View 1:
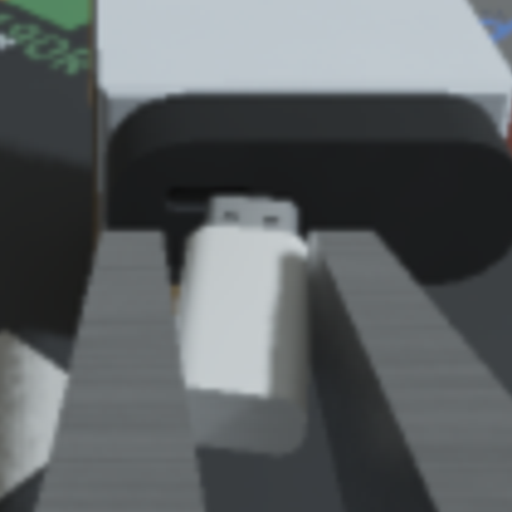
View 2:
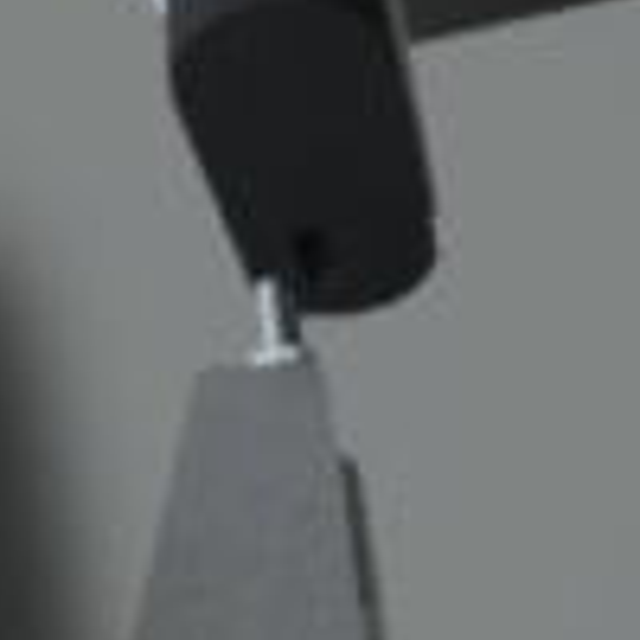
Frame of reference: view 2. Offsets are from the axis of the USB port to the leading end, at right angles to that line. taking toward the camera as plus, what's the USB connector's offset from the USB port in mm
+3 mm
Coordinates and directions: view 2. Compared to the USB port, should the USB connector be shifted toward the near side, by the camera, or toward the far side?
Toward the far side, 3 mm.
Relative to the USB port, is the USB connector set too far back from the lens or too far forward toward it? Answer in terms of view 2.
Too far forward toward the lens, 3 mm.
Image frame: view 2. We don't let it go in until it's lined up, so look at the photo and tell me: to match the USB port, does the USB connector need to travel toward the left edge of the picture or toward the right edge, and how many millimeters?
Toward the right edge, 4 mm
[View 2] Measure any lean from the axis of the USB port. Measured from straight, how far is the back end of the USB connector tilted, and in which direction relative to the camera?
10°, away from the camera
